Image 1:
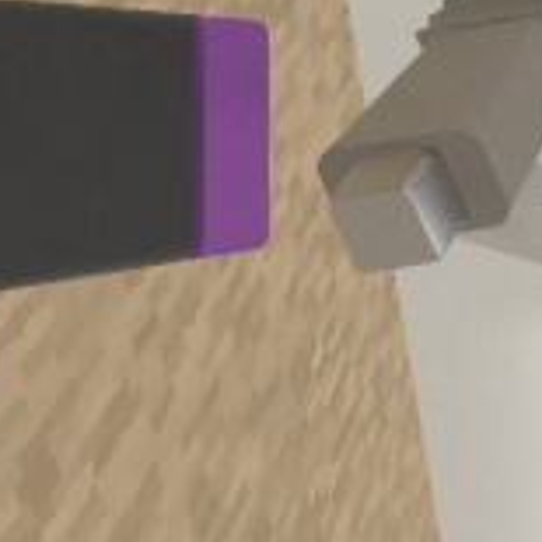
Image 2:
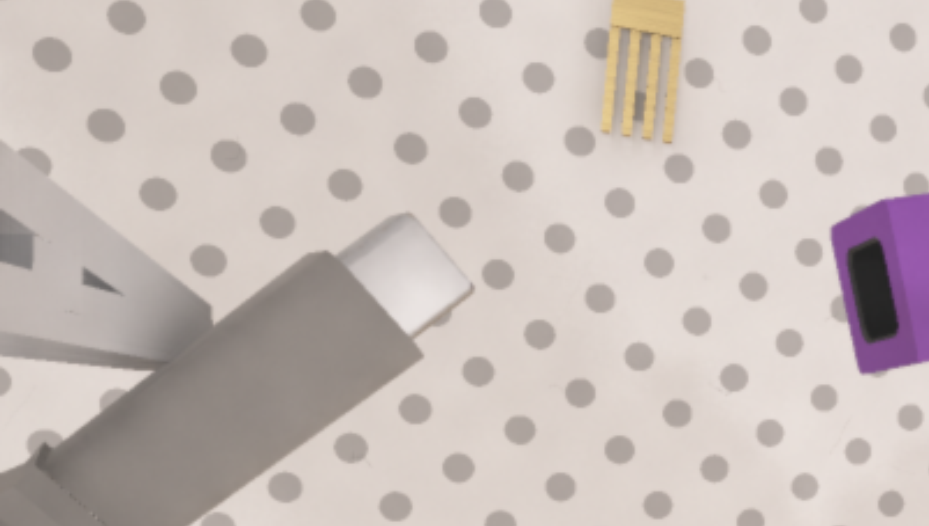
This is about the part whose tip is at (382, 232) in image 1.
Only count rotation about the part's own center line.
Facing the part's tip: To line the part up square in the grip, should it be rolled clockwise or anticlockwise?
clockwise

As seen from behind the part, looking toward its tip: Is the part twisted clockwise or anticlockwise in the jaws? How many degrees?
clockwise, 10 deg

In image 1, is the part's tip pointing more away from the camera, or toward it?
toward
